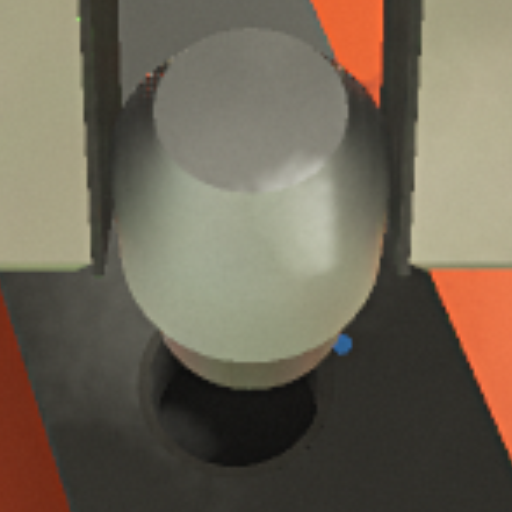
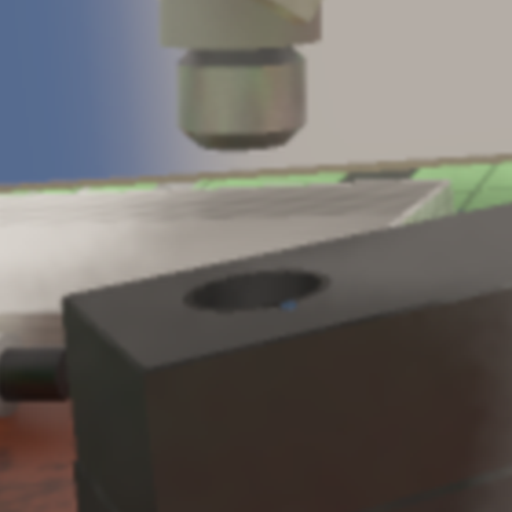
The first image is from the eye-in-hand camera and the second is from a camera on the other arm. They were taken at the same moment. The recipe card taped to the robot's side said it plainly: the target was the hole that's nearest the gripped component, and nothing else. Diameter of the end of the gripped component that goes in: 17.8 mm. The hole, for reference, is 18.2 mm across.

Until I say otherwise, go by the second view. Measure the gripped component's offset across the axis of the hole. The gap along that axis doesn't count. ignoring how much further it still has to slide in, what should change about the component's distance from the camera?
make it farther
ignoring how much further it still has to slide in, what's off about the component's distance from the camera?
it's too close
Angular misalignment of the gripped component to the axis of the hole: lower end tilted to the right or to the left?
left
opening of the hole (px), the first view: [235, 381]
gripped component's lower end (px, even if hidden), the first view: [250, 311]
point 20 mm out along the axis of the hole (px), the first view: [233, 315]
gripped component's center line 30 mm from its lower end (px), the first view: [250, 147]
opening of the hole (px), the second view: [257, 289]
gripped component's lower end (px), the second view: [243, 143]
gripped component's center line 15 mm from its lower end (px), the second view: [241, 34]
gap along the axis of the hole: 2.05 cm
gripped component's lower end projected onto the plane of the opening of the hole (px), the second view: [258, 292]
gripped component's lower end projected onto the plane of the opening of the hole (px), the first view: [251, 380]
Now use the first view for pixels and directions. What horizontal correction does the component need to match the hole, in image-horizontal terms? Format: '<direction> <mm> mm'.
left 1.7 mm
